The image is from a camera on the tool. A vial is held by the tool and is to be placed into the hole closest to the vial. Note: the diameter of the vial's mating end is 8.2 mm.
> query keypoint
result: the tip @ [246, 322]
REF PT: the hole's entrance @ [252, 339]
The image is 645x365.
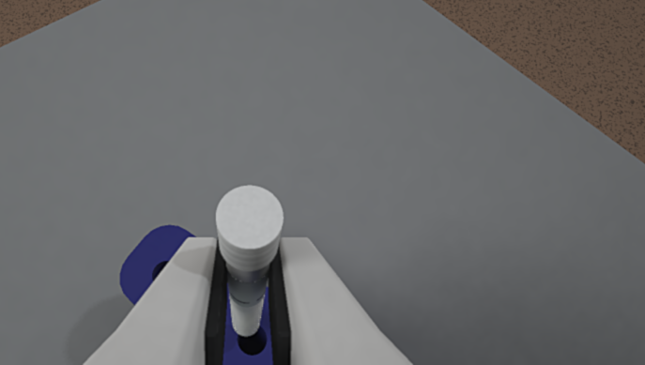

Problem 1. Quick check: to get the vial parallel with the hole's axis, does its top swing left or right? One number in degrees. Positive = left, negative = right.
1

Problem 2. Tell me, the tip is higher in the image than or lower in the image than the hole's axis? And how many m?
0.0032 m higher

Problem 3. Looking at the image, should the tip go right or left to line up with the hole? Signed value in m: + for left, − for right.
-0.0019

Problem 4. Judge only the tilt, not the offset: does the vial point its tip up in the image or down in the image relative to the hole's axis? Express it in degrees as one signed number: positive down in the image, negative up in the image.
0
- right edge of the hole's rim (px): [267, 339]
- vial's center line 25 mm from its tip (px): [246, 303]
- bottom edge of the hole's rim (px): [252, 355]
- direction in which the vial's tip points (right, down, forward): [-0.01, 0.52, 0.85]
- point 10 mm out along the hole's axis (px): [252, 334]
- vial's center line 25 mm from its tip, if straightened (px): [245, 303]
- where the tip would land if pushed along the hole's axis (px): [246, 328]
